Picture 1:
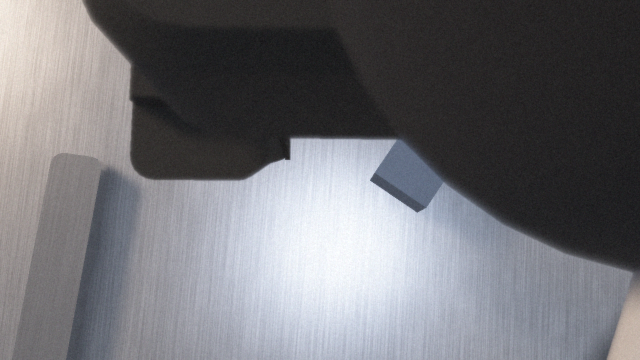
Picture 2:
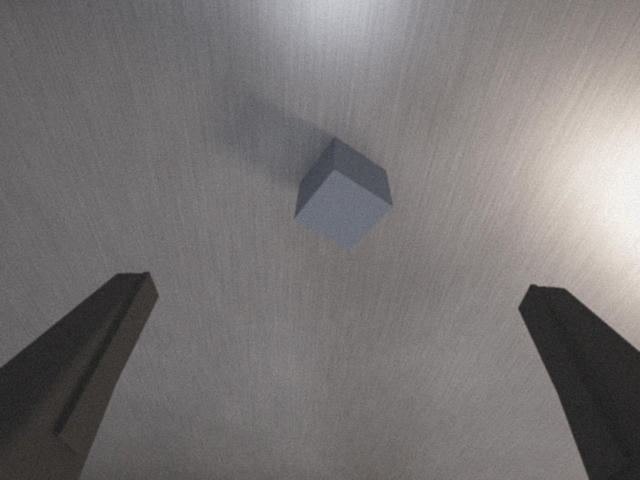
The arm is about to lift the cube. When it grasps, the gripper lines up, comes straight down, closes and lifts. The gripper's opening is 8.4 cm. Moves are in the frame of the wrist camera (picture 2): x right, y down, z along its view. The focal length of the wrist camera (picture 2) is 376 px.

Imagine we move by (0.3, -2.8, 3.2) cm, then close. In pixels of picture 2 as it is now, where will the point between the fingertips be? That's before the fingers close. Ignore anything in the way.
(341, 188)

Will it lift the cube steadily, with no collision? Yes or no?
Yes

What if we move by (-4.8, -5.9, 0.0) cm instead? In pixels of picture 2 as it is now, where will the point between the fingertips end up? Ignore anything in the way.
(124, 29)

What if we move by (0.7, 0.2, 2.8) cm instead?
(357, 282)
